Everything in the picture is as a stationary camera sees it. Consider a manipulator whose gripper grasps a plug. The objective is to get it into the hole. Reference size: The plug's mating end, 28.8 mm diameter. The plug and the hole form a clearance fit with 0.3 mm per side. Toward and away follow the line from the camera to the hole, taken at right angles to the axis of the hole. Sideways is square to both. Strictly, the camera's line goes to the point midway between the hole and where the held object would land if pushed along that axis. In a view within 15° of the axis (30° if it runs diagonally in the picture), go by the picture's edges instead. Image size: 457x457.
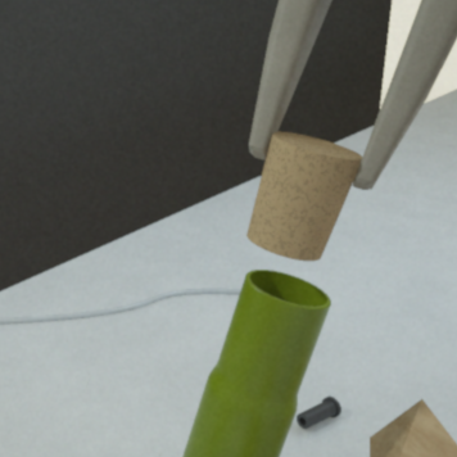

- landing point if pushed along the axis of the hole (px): (268, 290)
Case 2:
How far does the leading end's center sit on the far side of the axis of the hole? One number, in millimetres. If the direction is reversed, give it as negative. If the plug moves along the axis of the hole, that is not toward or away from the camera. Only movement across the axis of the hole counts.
-9.8
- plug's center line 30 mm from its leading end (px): (310, 165)
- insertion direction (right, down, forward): [-0.21, 0.92, 0.33]
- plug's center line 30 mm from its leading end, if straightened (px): (310, 165)
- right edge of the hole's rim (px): (327, 300)
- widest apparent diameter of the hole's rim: 82 px
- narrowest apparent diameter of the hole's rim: 26 px
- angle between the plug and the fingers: 26°
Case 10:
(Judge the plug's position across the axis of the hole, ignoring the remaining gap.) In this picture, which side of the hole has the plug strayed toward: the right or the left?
It has strayed toward the left.
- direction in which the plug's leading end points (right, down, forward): [-0.21, 0.92, 0.33]
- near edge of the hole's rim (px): (284, 300)
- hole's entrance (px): (288, 287)
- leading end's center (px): (283, 245)
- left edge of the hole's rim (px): (250, 274)
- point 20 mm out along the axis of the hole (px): (305, 239)
